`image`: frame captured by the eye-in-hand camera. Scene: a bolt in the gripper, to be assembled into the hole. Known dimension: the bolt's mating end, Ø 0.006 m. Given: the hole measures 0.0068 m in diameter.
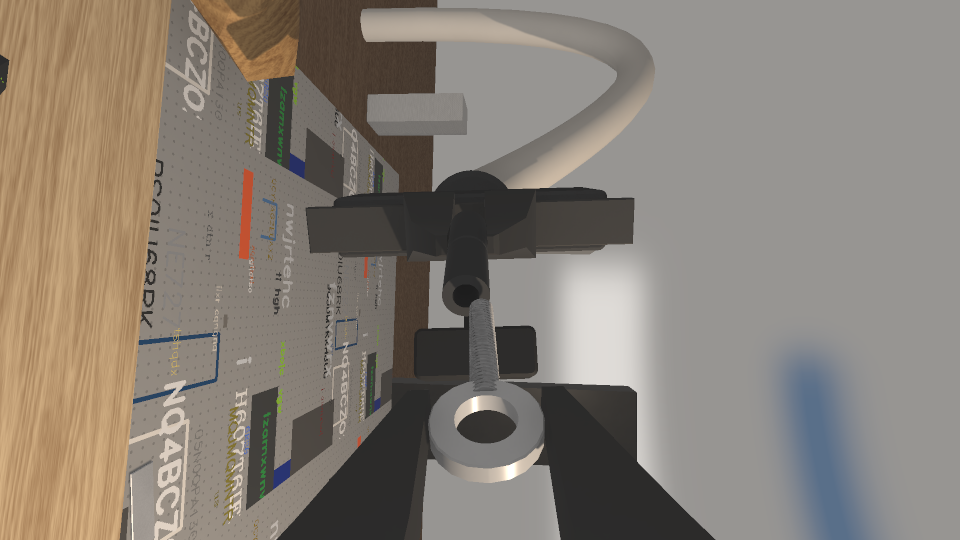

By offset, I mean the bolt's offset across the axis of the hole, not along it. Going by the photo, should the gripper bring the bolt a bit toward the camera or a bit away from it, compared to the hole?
A bit toward the camera, 1.8 mm.

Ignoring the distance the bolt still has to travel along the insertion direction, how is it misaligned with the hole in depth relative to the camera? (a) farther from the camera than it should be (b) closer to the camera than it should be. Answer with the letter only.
a

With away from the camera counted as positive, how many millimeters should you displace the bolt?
-1.8 mm

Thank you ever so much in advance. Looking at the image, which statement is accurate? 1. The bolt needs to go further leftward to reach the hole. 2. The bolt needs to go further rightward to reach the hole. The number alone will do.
1
